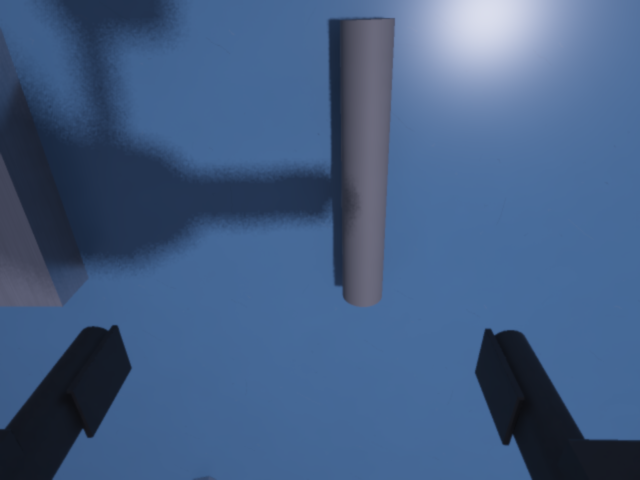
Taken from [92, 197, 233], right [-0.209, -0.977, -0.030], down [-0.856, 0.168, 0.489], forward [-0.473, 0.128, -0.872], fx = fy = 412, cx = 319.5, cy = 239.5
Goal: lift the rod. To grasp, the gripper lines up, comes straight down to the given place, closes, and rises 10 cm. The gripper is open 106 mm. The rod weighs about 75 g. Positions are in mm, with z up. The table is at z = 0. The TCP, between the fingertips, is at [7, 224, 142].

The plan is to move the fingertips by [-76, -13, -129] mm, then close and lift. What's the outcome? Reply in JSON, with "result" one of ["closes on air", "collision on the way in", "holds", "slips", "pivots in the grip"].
{"result": "holds"}

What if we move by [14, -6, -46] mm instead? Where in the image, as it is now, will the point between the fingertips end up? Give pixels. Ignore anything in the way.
[315, 230]
